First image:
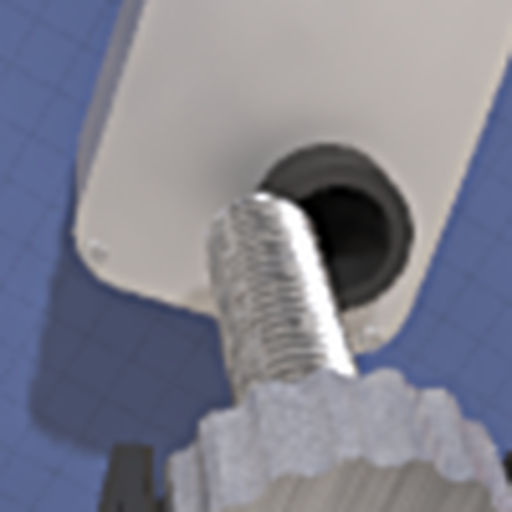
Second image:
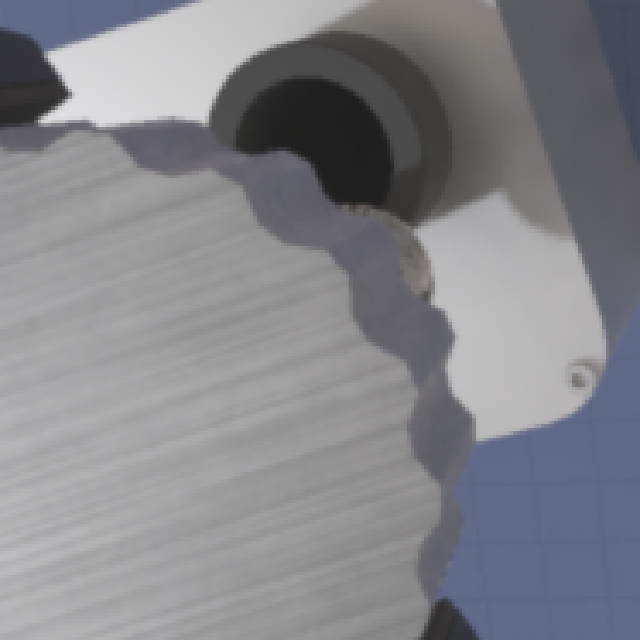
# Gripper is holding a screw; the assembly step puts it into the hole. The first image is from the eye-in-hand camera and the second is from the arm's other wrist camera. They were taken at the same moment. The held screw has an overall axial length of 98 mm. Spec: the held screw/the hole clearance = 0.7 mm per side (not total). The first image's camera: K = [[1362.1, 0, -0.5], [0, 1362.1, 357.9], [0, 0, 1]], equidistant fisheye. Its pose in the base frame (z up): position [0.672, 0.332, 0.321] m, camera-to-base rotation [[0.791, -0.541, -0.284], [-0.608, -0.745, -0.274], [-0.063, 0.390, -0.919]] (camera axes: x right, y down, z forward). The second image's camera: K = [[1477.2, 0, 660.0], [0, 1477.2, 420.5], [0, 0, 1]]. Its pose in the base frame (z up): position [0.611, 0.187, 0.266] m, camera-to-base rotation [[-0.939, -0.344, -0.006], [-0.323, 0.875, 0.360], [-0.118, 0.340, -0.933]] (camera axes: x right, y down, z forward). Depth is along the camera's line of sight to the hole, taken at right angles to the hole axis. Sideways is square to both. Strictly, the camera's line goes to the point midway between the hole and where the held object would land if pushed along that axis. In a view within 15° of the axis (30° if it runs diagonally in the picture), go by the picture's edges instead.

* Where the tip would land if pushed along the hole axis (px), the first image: (253, 230)
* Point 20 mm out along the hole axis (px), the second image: (256, 189)
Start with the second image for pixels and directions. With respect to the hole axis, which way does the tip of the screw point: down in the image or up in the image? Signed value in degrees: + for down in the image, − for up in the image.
6
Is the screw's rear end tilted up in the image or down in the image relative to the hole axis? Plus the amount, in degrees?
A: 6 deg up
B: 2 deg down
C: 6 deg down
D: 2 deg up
A
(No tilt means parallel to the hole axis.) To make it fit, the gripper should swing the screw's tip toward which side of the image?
Right
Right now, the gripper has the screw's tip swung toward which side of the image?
Left
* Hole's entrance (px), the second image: (313, 159)
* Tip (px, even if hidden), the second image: (360, 281)
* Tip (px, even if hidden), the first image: (258, 243)
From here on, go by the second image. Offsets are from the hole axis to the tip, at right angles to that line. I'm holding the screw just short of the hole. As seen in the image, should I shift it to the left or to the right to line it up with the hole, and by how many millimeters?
To the left, 7.8 mm
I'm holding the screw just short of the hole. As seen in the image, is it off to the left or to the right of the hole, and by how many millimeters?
To the right, 7.8 mm
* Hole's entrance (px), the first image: (337, 238)
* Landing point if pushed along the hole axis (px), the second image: (378, 265)
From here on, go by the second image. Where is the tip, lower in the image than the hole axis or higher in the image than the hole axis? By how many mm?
Lower, 14.0 mm
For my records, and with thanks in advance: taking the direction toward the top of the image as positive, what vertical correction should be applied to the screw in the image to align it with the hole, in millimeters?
+14.0 mm
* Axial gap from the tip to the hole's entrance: 8.0 mm
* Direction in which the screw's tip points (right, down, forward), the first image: [0.04, -0.53, 0.85]
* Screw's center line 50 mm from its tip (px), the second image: (259, 359)
